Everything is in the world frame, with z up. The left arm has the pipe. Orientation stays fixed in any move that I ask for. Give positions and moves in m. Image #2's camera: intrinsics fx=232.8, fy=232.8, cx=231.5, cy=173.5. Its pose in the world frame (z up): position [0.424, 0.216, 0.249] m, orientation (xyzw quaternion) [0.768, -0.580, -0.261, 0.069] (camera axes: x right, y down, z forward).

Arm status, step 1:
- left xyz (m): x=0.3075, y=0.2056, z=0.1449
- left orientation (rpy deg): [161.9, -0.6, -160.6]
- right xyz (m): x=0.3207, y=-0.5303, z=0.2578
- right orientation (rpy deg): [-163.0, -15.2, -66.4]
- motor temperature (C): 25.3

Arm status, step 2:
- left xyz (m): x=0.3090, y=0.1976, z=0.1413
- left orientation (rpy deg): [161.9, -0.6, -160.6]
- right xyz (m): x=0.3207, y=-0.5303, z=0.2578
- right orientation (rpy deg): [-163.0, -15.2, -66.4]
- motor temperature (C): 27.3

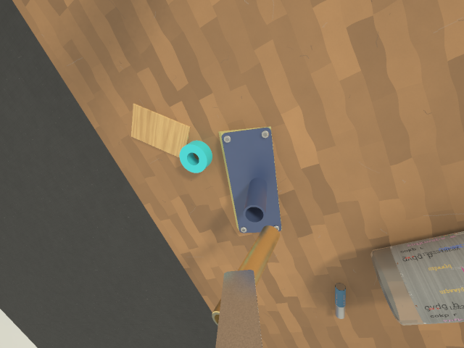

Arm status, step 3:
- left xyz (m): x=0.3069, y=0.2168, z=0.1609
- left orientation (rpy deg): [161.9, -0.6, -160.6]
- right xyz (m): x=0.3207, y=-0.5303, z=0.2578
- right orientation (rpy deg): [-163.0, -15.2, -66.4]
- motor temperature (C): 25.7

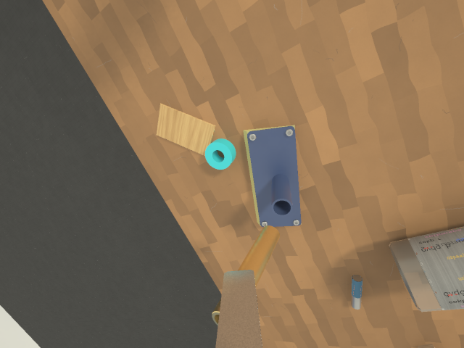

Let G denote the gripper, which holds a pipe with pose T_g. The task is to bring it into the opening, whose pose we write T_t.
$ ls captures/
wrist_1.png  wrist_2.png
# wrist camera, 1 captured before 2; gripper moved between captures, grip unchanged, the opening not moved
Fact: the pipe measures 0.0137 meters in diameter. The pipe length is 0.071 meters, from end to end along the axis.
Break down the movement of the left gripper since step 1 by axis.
x=-0.0006, y=0.0112, z=0.0160
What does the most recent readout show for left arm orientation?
[161.9, -0.6, -160.6]
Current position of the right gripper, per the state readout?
x=0.3207, y=-0.5303, z=0.2578
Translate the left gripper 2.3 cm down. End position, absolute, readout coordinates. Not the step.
x=0.3069, y=0.2168, z=0.1379
